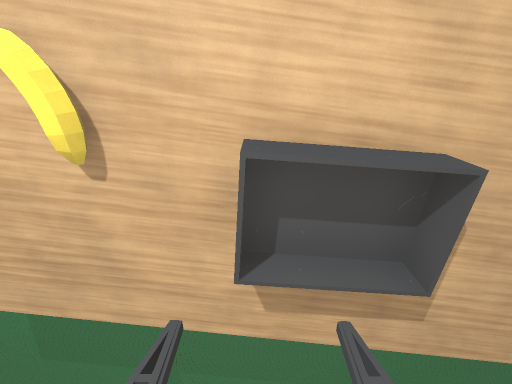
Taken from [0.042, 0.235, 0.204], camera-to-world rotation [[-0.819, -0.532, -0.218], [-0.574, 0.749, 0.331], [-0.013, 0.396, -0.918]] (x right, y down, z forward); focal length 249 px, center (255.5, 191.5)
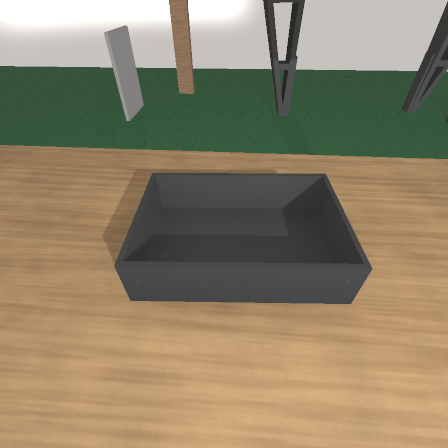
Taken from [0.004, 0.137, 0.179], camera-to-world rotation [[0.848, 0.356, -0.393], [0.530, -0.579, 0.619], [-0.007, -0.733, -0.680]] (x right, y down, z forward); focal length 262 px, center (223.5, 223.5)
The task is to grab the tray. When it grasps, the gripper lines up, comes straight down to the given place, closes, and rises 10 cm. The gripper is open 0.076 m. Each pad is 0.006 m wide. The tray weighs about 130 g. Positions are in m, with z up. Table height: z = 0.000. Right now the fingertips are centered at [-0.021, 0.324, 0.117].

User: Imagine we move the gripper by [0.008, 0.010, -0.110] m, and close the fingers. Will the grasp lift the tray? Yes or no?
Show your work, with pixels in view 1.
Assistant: Open fingertips: [204, 220] and [288, 220]
Their height above the table: 0.007 m
Way in: clear.
The fingers overlap it by 0.036 m from their tips.
Width at the pads: 0.004 m
Once gripped, the pads press on it head-on.
Weight: about 130 g
Center of mass: [336, 215], 0.084 m horizontally from the middle of where it's gripped
The pads can hold that.
Answer: Yes
